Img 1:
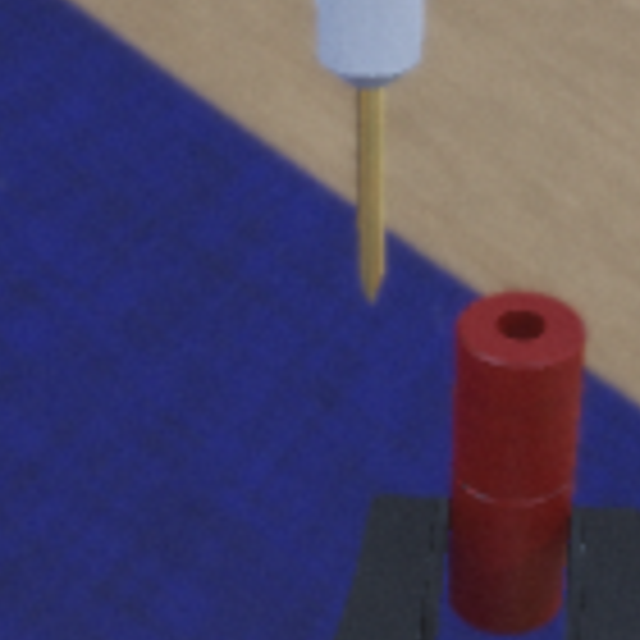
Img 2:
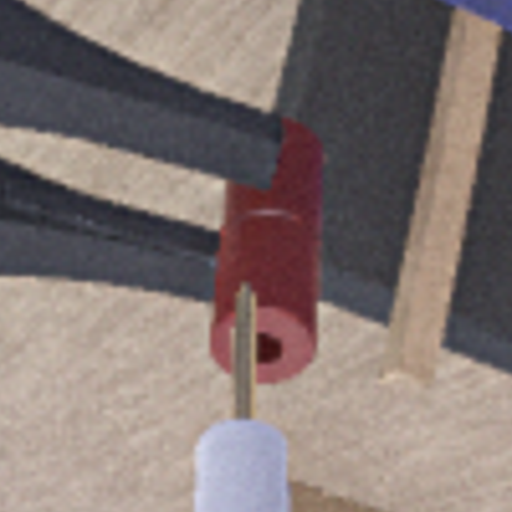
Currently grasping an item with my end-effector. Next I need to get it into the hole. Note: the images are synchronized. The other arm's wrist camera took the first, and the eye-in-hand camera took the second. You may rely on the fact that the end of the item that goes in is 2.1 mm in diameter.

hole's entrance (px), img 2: (262, 348)
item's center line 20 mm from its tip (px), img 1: (369, 83)
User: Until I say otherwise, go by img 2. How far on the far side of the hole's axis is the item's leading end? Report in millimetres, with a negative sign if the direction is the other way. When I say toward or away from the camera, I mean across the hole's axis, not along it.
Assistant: -12.8
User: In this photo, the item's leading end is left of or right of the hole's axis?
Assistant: left
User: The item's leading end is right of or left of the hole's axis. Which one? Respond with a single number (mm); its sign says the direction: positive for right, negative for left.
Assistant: -2.2
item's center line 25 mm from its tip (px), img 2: (242, 471)
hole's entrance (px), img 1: (521, 324)
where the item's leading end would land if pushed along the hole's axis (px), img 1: (371, 342)
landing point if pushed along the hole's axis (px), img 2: (248, 254)
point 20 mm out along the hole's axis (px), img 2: (251, 491)
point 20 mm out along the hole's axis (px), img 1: (532, 120)
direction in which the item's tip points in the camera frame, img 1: [0.00, 0.93, 0.38]
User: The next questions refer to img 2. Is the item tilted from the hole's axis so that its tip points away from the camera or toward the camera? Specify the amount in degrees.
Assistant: 0 degrees
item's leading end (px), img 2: (246, 282)
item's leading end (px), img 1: (371, 302)
